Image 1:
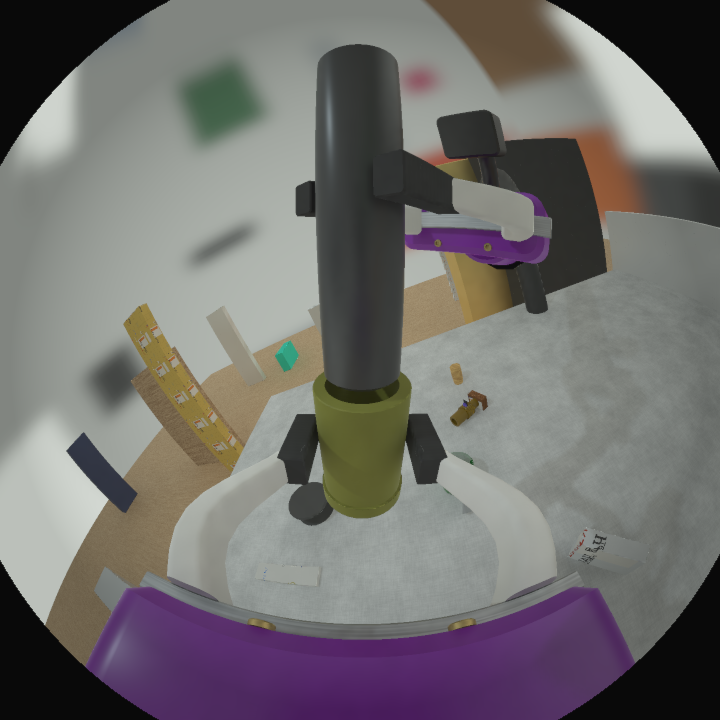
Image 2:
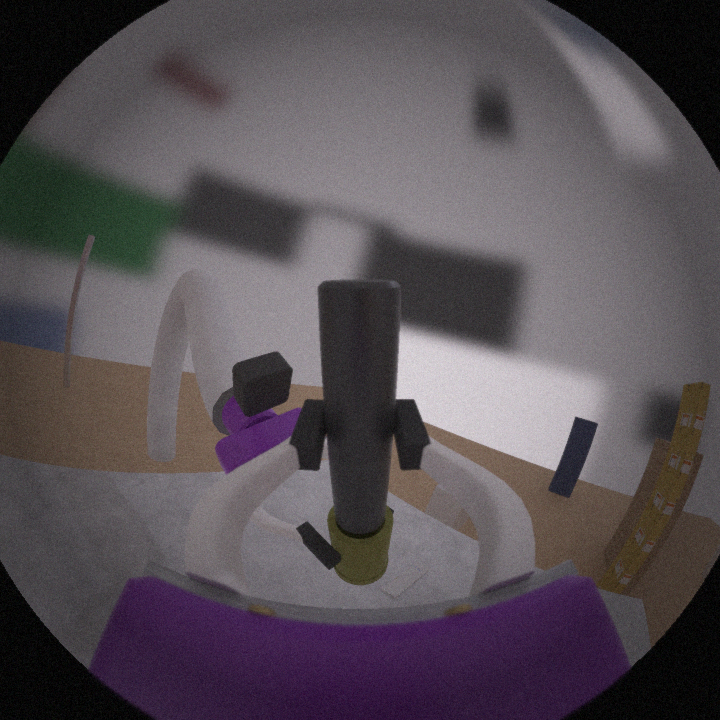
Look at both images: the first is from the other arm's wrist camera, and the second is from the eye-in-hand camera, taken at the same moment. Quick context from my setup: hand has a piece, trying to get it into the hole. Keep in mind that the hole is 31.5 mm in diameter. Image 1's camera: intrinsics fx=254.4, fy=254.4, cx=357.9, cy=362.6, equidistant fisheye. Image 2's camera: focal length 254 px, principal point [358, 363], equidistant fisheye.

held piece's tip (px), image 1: [362, 374]
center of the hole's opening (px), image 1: [362, 382]
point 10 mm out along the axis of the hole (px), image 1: [361, 361]
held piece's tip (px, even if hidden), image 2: [360, 515]
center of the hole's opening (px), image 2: [360, 518]
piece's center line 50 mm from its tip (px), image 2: [359, 457]
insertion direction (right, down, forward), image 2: [0.01, 0.93, 0.36]
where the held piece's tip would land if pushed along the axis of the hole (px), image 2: [360, 518]
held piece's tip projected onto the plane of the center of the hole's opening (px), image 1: [362, 383]

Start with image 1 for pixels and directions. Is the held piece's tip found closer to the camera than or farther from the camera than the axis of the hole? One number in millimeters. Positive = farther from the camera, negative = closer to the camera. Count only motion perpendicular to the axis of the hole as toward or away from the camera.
-0.1

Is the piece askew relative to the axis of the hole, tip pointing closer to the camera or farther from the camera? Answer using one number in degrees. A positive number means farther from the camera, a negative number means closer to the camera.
0.0

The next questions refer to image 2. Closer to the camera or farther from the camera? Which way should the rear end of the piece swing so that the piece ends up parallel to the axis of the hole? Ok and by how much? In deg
closer, 0.2°
